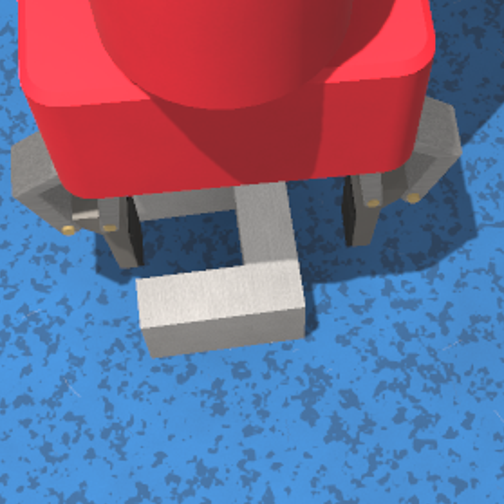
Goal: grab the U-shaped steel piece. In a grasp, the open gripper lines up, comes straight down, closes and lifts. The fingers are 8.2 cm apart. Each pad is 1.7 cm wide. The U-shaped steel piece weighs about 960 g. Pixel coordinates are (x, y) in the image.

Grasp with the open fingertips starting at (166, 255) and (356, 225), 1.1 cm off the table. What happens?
It's held firmly, and lifts cleanly.
